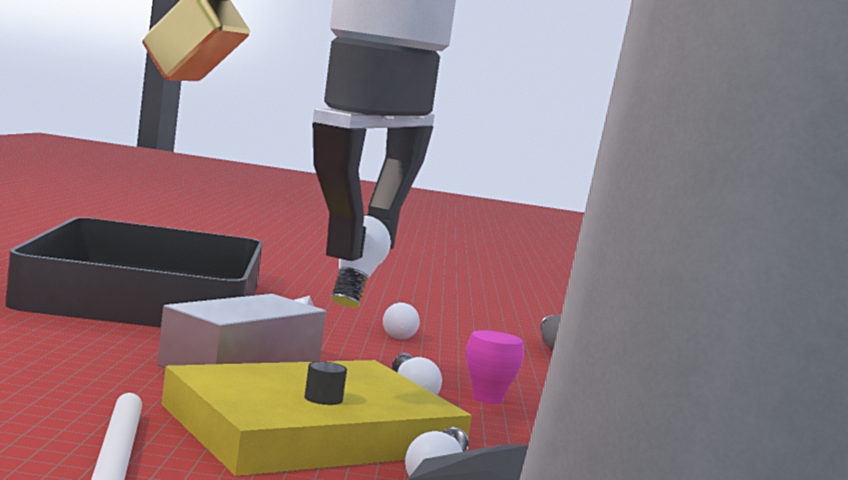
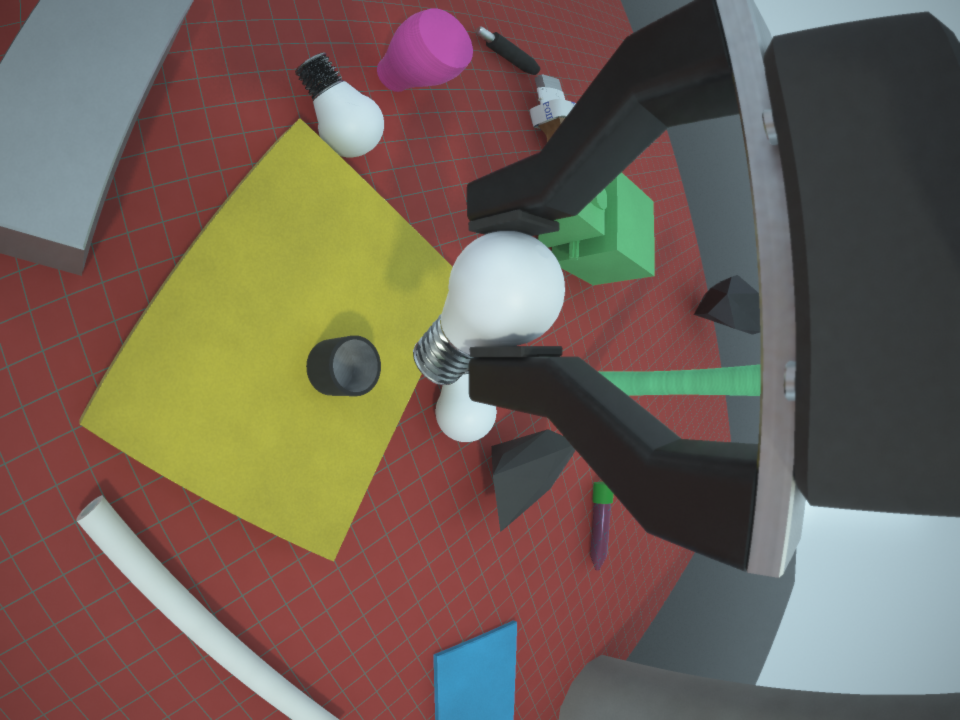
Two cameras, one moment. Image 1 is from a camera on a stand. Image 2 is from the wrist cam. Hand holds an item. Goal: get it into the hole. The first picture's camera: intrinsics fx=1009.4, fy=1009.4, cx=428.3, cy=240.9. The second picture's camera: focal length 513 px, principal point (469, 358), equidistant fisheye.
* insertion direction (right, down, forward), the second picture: [-0.69, 0.05, 0.72]
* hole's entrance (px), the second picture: (355, 365)
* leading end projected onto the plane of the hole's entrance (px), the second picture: (368, 366)
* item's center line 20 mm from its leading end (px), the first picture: (357, 261)
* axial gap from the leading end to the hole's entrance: 31 mm
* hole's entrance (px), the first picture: (327, 367)
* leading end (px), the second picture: (436, 362)
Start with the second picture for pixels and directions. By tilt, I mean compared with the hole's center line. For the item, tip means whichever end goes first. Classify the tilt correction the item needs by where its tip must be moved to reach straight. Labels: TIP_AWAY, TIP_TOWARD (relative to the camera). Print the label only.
TIP_TOWARD
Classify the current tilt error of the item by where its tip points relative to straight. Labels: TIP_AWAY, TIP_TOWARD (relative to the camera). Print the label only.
TIP_AWAY
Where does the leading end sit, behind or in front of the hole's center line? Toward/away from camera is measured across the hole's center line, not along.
behind
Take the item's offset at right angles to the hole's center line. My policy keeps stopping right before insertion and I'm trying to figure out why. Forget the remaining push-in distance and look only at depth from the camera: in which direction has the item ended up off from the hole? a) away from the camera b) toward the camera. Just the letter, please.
a
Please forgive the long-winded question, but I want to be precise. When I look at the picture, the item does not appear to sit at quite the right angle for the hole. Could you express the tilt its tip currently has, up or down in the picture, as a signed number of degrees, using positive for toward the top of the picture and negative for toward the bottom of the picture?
-30°
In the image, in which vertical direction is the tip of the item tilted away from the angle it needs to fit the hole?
Down
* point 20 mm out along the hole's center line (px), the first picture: (333, 324)
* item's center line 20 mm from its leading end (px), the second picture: (481, 314)
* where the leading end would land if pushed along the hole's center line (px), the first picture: (335, 369)
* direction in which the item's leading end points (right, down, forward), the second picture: [-0.54, 0.53, 0.65]
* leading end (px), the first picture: (345, 301)
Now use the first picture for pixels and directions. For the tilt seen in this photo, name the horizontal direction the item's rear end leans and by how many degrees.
Right, 9°
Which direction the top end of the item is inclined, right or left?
It is inclined to the right.
